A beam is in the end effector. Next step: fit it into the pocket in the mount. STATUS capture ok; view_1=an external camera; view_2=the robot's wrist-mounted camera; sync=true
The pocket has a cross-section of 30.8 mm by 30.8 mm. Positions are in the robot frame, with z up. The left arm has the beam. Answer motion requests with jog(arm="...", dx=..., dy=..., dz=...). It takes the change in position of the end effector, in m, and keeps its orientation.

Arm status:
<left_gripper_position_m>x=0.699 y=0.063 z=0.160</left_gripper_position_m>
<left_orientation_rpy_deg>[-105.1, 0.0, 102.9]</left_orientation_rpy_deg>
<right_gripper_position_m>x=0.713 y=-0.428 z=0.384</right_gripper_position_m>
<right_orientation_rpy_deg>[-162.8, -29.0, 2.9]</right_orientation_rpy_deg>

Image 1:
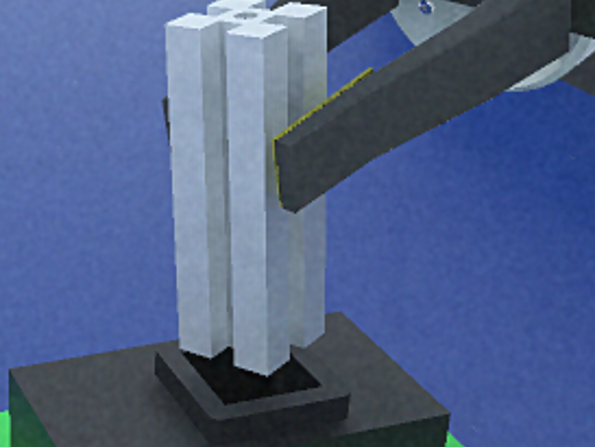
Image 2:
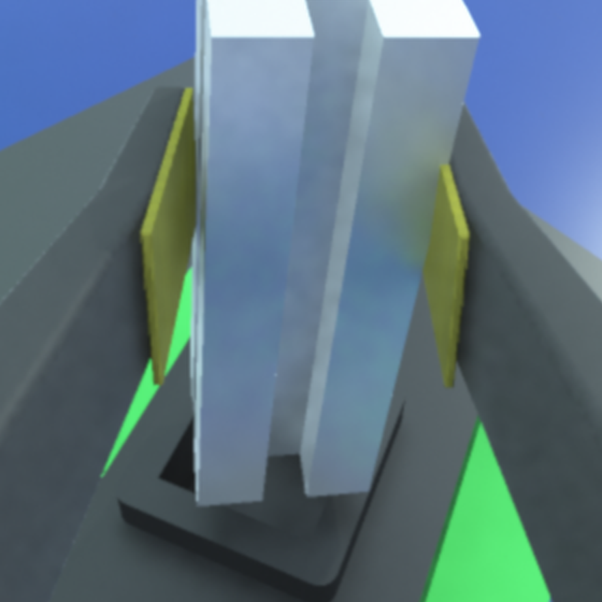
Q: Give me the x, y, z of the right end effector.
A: x=0.713 y=-0.428 z=0.384
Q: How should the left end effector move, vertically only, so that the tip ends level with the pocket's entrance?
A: jog(arm="left", dx=0.000, dy=0.000, dz=-0.008)
